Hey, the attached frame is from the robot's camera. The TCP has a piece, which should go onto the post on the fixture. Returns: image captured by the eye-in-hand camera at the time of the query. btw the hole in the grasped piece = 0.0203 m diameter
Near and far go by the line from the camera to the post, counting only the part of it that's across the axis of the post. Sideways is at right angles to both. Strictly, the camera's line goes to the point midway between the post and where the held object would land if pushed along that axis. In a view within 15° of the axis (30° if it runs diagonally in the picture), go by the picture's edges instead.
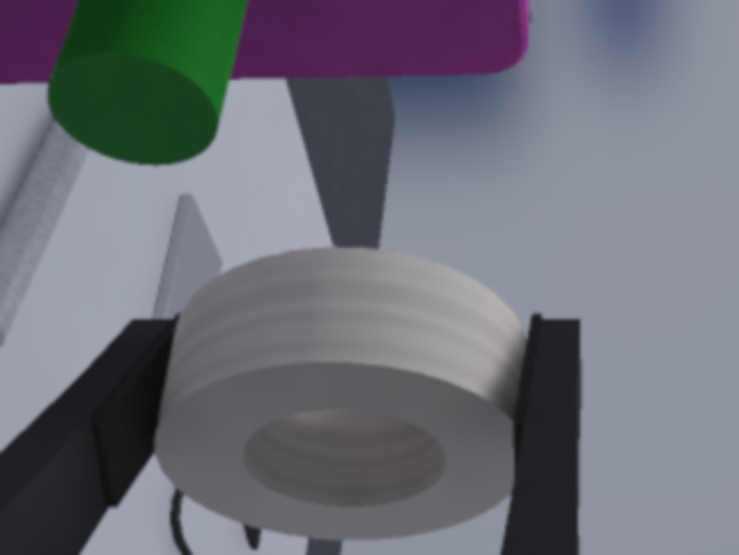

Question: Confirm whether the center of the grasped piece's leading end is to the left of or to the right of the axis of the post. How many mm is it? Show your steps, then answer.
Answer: Leading end at (355, 350), post at (133, 112)
Gap along the axis ≈ 31.8 mm
Pushed straight on, it lands at (382, 132)
Its miss has a component of 247.8 px right
Scale that way ≈ 8.6 px/mm
Offset = 247.8 / 8.6 = 28.8 mm
So: right, 28.8 mm

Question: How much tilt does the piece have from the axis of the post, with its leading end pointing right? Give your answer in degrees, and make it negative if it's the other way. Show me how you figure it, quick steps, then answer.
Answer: Leading end at (355, 350)
10 mm back along its center line: (348, 431)
If it were straight, that would be at (345, 432)
The difference has a component of 2.6 px right
At about 9.85 px/mm, that's 2.6 / 9.85 = 0.3 mm
Its tail end leans asin(0.3 / 10) = 2° that way, so its leading end points left
So: -2

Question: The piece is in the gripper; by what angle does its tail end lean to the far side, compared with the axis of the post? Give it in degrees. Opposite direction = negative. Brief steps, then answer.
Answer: If it were straight, the piece would be seen about 58° from end-on
It's seen about 57° from end-on
Its tail end leans 58 - 57 = 1° to the near side, so its leading end points to the far side
So: -1

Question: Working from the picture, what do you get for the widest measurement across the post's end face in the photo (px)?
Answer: 175 px

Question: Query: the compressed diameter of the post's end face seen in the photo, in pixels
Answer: 106 px

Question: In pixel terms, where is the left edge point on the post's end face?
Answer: (46, 94)

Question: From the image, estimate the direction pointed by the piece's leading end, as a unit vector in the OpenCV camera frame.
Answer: [-0.06, -0.78, 0.62]
